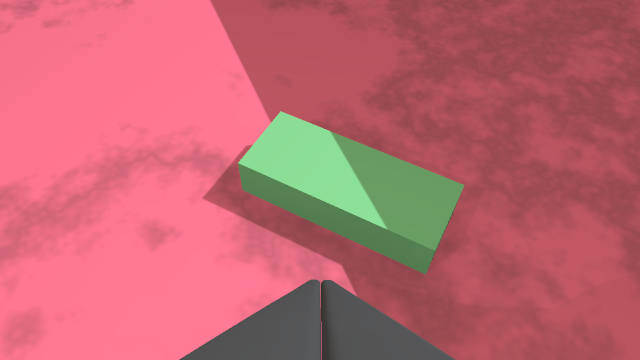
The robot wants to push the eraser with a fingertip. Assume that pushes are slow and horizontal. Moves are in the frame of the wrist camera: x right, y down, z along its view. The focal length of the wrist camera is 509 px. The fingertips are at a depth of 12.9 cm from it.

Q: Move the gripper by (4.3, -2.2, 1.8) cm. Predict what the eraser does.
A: It slides, and turns counterclockwise by about 35° (seen from above).
